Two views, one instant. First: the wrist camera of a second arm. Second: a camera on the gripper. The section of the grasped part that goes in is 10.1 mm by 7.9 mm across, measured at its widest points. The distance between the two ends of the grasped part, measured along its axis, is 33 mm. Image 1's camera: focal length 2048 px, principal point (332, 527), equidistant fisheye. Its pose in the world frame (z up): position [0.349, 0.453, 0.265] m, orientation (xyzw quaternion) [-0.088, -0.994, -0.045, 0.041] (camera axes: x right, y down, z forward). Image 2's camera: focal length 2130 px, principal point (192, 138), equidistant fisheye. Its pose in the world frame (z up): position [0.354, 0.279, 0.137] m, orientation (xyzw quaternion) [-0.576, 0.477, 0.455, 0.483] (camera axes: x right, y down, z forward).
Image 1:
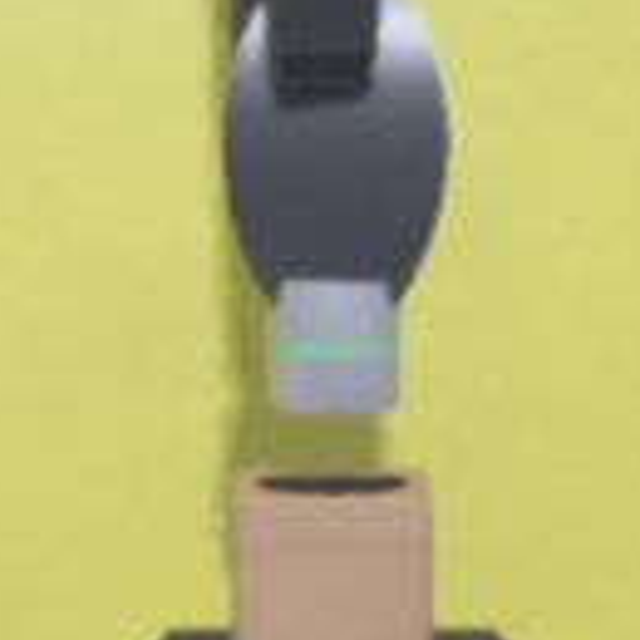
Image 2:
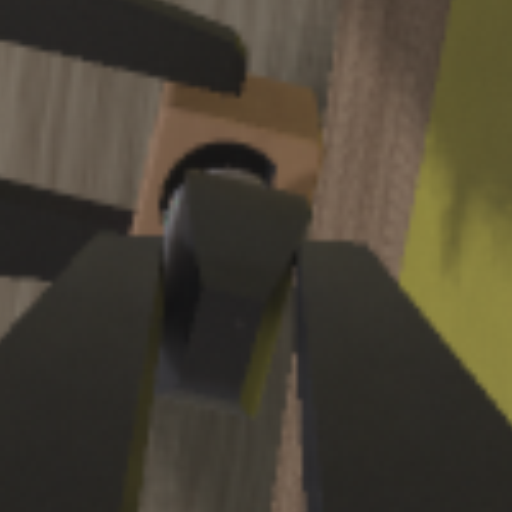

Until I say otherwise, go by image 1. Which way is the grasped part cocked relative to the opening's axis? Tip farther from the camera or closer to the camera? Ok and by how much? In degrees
closer, 0.2°
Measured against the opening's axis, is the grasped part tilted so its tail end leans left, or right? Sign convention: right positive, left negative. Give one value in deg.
+0.3
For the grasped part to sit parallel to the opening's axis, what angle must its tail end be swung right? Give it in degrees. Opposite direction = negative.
-0.3
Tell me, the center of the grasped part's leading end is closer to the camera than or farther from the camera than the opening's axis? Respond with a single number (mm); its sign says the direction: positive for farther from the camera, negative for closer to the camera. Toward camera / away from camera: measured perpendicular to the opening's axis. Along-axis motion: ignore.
0.0
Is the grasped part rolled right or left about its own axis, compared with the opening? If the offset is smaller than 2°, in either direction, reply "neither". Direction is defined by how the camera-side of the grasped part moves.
neither
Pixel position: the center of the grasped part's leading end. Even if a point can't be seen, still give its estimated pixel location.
(333, 405)
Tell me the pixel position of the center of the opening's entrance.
(332, 482)
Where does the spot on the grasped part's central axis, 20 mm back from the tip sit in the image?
(334, 140)
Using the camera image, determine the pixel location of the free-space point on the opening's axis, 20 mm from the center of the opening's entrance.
(332, 218)
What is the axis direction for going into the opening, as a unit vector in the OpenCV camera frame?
[0.00, 0.98, 0.20]
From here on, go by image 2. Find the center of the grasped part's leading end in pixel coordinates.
(224, 223)
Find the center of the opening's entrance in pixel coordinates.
(225, 204)
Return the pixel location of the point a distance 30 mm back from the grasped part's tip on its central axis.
(221, 333)
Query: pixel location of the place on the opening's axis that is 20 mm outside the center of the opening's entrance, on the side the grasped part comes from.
(222, 268)
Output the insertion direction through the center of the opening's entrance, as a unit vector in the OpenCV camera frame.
[0.02, -0.22, 0.97]
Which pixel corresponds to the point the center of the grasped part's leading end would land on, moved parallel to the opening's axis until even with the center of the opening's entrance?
(224, 205)
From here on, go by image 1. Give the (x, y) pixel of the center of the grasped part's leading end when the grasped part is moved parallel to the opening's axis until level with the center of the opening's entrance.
(333, 482)
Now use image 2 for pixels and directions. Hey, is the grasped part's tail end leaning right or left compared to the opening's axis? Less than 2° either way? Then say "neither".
neither
